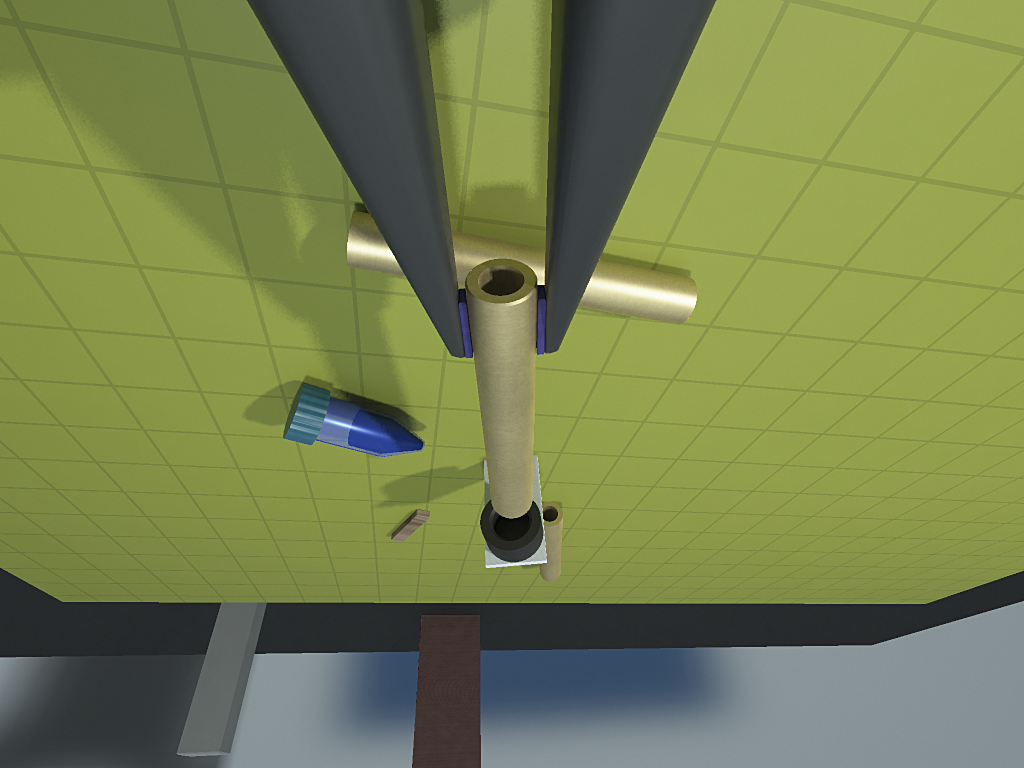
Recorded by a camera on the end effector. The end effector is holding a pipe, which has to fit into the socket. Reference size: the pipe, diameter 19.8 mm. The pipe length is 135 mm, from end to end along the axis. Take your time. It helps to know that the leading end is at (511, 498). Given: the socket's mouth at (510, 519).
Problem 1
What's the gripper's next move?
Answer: Tilt the pipe's back end 5° to the left, pivoting on its leading end. Shift the pipe 3.8 mm to the left and 8.7 mm further from the camera. Then push it straight in.
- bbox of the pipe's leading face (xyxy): [491, 480, 532, 518]
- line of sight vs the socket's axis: 24°
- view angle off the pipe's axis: 25°
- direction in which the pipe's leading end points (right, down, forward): [0.02, 0.62, 0.78]
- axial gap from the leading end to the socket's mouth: 42.8 mm
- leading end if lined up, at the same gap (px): (499, 485)
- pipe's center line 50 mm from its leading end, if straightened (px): (497, 445)
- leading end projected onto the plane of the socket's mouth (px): (521, 532)
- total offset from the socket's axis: 9.5 mm
